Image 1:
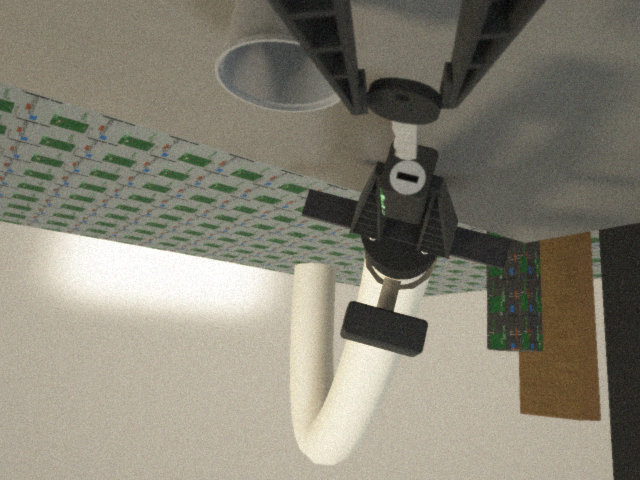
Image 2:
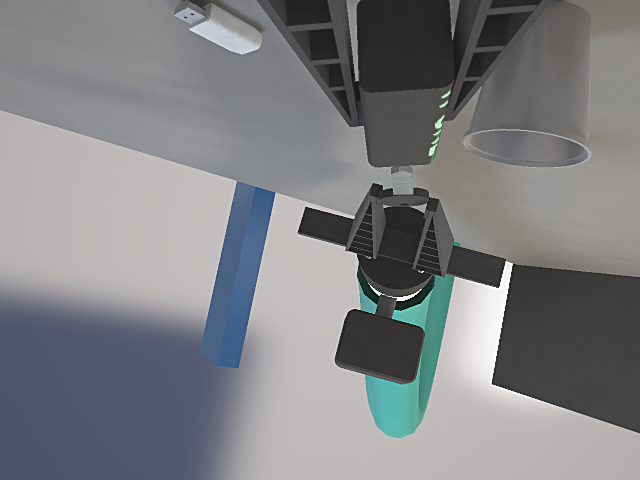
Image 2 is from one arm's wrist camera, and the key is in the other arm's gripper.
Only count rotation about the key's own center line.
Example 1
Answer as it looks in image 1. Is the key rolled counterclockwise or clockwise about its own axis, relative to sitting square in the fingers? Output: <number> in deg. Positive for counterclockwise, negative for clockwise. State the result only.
-15.3

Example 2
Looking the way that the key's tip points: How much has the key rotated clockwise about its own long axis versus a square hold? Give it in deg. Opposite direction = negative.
+15.3

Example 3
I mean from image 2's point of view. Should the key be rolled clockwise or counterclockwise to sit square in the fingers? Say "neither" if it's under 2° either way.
clockwise

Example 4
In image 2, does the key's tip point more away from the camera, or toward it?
toward

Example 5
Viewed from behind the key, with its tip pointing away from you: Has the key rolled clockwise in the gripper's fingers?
yes
